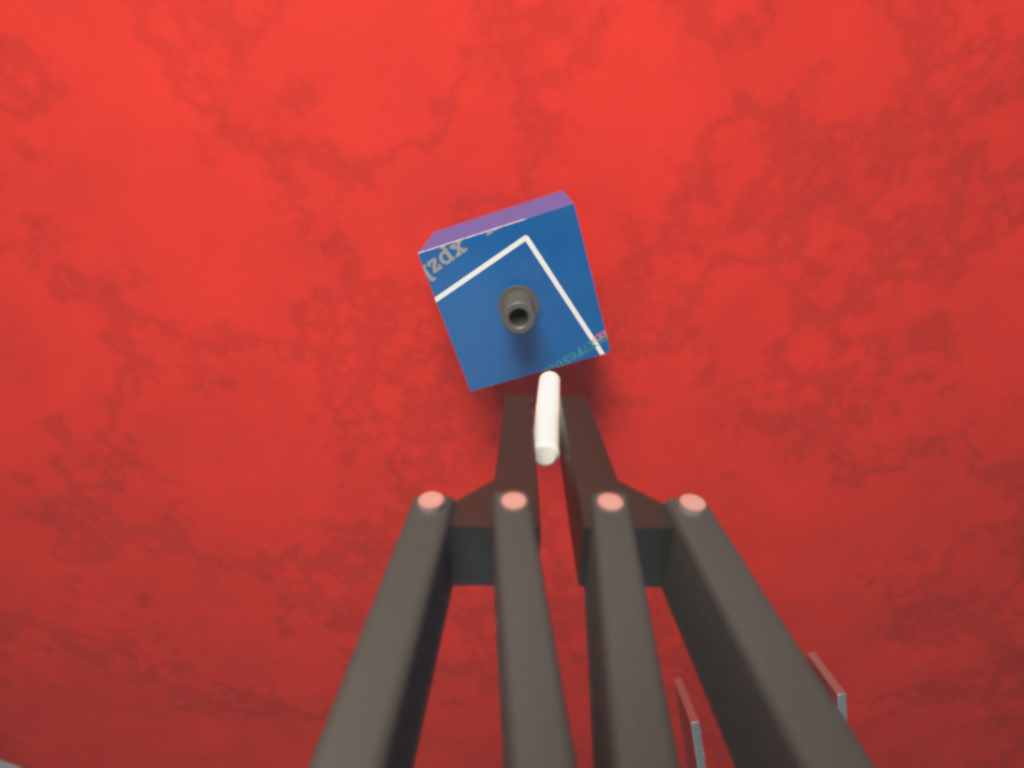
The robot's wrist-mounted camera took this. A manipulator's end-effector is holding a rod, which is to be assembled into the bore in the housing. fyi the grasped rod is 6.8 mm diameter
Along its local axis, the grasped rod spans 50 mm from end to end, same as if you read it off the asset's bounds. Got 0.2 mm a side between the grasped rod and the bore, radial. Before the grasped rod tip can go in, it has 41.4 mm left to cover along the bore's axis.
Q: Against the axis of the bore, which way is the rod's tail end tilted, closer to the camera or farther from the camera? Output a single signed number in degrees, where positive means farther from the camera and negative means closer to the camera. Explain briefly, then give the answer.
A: Tip at (549, 380)
30 mm back along its center line: (547, 419)
If it were straight, that would be at (557, 427)
The difference has a component of 8.0 px closer to the camera
At about 3.16 px/mm, that's 8.0 / 3.16 = 2.5 mm
Its tail end leans asin(2.5 / 30) = 5° that way, so its tip points farther from the camera
Final answer: -5

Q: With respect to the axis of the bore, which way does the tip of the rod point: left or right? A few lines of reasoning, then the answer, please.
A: Tip at (549, 380)
30 mm back along its center line: (547, 419)
If it were straight, that would be at (557, 427)
The difference has a component of 9.2 px left
At about 3.66 px/mm, that's 9.2 / 3.66 = 2.5 mm
Its tail end leans asin(2.5 / 30) = 5° that way, so its tip points right
Final answer: right

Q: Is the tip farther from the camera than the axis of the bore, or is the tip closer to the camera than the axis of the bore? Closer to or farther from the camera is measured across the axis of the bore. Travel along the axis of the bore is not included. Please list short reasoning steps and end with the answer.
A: Tip at (549, 380), bore at (518, 318)
Gap along the axis ≈ 41.4 mm
Pushed straight in, it lands at (542, 335)
Its miss has a component of 19.6 px farther from the camera
Scale that way ≈ 2.4 px/mm
Offset = 19.6 / 2.4 = 8.2 mm
Final answer: farther

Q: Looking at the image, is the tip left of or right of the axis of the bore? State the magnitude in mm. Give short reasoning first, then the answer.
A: Tip at (549, 380), bore at (518, 318)
Gap along the axis ≈ 41.4 mm
Pushed straight in, it lands at (542, 335)
Its miss has a component of 21.8 px right
Scale that way ≈ 2.54 px/mm
Offset = 21.8 / 2.54 = 8.6 mm
Final answer: right, 8.6 mm
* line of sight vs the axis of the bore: 19°
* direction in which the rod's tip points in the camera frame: [0.09, -0.37, 0.93]
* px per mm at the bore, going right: 2.6
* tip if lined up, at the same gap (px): (520, 360)
